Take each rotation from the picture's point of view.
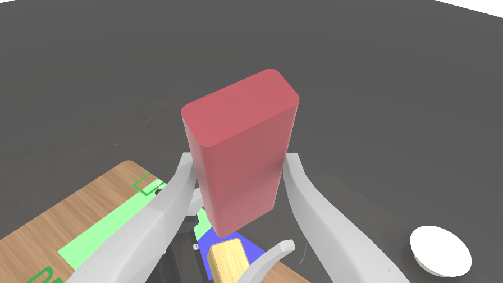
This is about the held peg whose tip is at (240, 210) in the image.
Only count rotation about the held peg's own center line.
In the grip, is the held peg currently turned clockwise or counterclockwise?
counterclockwise

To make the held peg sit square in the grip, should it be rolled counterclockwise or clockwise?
clockwise
